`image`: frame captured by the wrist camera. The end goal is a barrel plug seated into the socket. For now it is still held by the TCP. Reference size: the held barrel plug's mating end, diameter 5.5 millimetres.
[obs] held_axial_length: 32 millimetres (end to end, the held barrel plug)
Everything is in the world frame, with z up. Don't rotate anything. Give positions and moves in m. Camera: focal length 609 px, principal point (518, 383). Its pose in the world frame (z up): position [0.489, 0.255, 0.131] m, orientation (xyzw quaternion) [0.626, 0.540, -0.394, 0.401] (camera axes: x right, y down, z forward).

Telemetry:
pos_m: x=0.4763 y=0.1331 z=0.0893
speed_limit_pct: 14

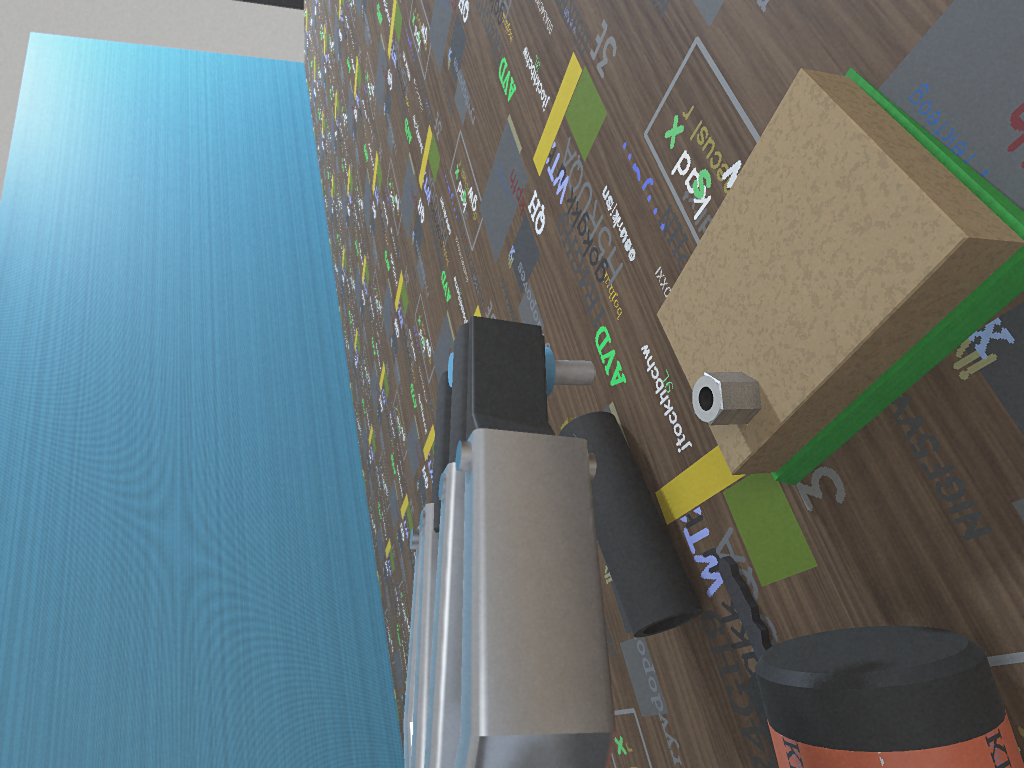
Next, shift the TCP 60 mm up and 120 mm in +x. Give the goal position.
x=0.5963 y=0.1331 z=0.1493

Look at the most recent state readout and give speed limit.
14%

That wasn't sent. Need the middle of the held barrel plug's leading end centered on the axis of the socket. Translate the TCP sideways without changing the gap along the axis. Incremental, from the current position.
x=0.0061 y=-0.0002 z=0.0004
